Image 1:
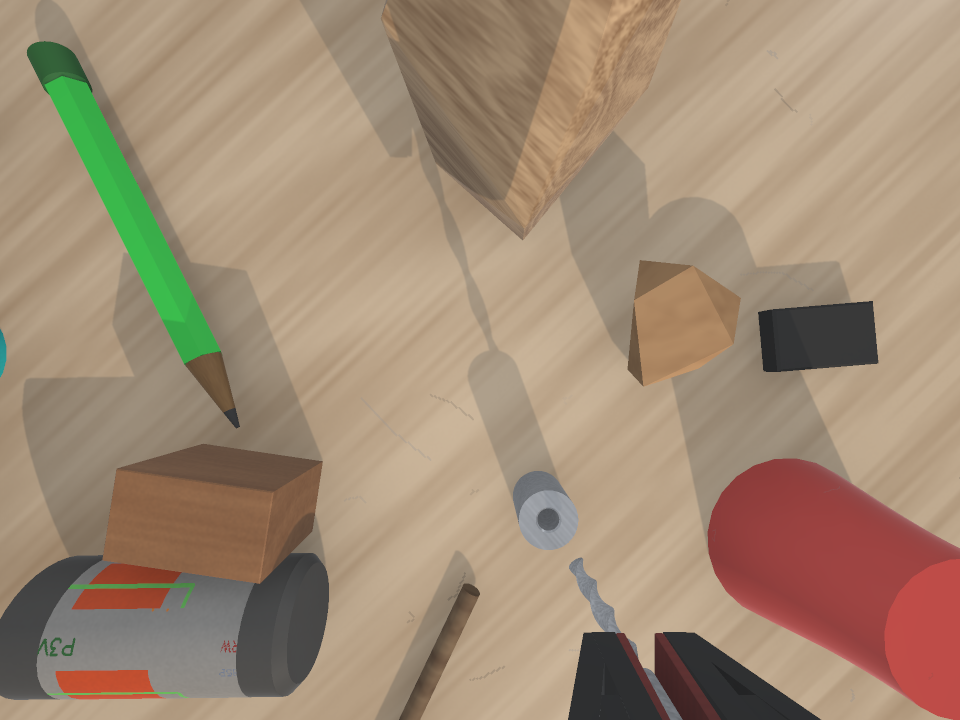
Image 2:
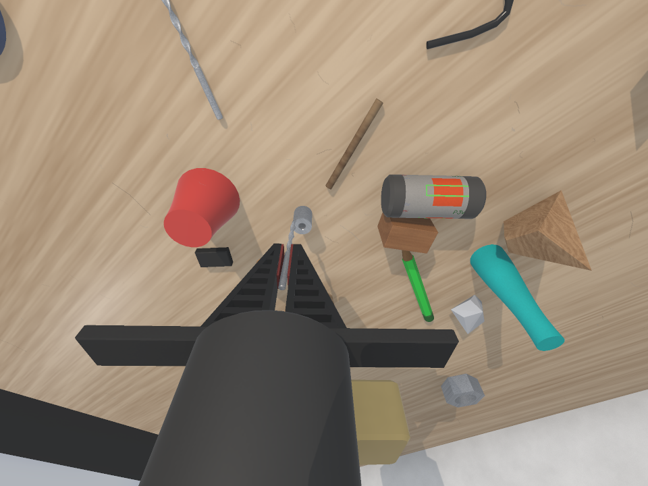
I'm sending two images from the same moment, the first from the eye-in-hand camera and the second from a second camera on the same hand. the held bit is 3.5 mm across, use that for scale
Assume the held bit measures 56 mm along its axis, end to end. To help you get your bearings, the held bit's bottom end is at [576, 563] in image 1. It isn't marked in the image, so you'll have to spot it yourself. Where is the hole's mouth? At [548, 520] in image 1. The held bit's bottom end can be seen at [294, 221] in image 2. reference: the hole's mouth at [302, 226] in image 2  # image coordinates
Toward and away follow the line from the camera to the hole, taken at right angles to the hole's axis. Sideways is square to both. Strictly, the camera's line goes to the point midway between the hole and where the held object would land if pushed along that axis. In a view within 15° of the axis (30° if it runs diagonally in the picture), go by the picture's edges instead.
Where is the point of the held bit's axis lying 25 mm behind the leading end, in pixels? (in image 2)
[289, 246]
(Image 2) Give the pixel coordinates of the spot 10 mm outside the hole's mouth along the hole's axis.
[301, 235]
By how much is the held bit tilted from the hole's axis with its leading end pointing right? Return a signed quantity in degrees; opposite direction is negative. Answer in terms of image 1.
-2
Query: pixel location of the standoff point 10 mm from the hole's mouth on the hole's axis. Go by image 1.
[557, 540]
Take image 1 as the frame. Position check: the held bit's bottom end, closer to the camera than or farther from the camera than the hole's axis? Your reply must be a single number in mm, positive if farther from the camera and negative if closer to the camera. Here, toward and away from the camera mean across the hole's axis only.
8.2
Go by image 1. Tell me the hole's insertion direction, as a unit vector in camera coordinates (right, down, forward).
[0.00, 0.01, 1.00]
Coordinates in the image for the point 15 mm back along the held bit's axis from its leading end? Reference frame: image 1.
[600, 606]
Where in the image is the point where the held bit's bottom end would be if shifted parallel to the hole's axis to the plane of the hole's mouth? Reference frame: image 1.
[570, 552]
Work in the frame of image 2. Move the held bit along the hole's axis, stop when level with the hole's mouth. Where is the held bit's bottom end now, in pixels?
[294, 217]
